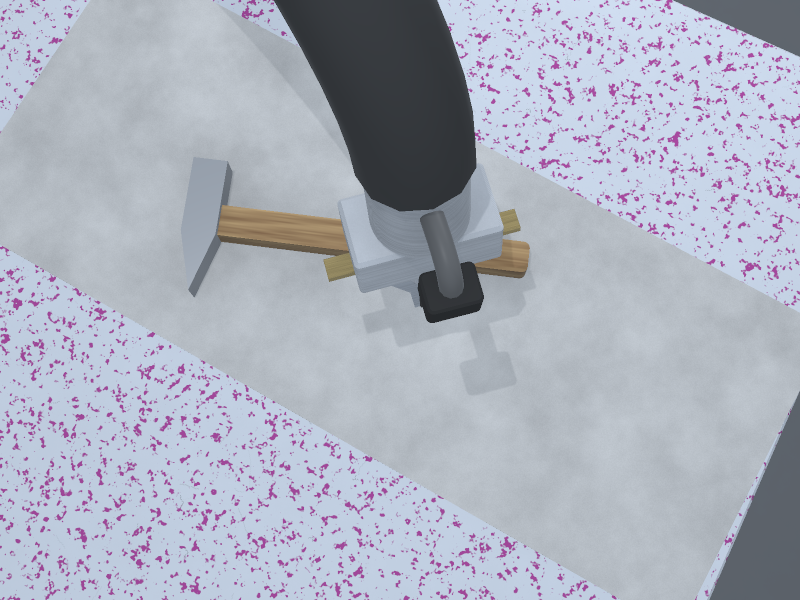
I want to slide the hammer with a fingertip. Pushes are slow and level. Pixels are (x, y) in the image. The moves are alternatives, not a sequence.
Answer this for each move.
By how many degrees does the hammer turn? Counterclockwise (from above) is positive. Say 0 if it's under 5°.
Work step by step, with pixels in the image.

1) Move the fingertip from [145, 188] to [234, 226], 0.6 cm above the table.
Center of mass: [226, 219]
Looking along the push, its line passes 0.2 cm right of the center of mass.
That leaves almost no lever to turn it.
Answer: 0

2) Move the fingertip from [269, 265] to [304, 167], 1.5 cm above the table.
Center of mass: [226, 219]
Looking along the push, its line passes 4.4 cm right of the center of mass.
Pushing on the right turns it counterclockwise.
Answer: 52
